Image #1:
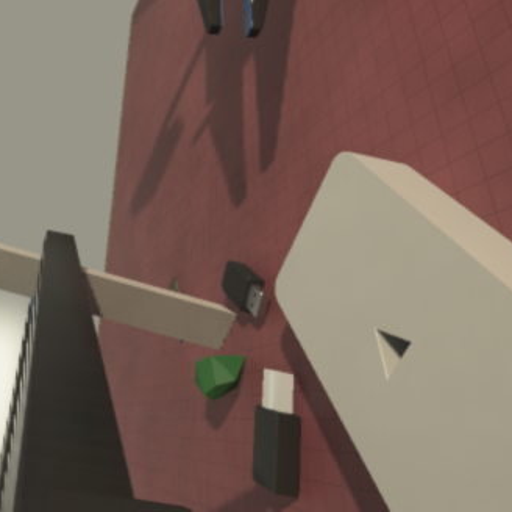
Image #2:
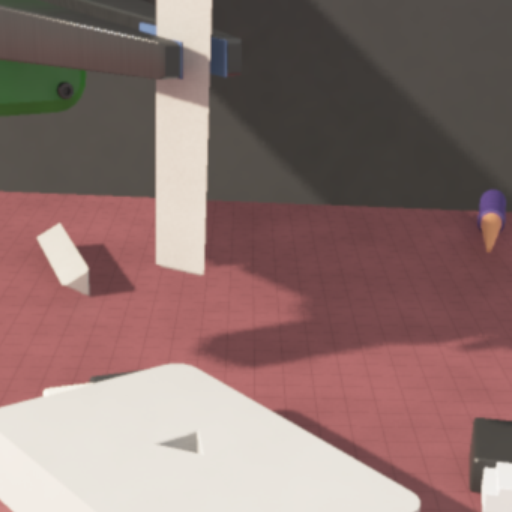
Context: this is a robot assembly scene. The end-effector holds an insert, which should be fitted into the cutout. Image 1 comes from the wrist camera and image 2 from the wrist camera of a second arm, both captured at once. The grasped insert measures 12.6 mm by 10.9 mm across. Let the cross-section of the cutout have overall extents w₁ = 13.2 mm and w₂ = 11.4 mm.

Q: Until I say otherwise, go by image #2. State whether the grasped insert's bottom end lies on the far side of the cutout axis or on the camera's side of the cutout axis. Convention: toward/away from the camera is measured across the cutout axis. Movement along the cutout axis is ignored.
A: Far side
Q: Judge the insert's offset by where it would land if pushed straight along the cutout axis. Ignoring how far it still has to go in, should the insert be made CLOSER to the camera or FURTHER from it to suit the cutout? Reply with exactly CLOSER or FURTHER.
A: CLOSER
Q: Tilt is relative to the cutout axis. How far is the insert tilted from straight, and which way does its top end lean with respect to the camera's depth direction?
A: 5 degrees, top end toward the camera
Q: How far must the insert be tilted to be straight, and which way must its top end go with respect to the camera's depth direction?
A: 5 degrees, top end away from the camera
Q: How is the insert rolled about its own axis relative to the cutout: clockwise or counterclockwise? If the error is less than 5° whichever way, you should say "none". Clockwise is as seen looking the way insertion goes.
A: none
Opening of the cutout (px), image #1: (390, 349)
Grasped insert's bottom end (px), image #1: (227, 323)
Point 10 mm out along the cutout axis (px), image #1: (357, 343)
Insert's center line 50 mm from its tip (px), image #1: (49, 274)
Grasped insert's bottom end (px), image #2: (186, 267)
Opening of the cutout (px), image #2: (185, 442)
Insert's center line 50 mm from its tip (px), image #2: (190, 54)
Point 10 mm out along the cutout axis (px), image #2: (185, 408)
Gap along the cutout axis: 47.7 mm
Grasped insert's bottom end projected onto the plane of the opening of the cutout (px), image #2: (186, 440)
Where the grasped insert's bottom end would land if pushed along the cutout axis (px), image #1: (390, 353)
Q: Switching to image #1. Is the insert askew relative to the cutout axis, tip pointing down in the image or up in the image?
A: Down
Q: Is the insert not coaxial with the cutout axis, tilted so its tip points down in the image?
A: Yes
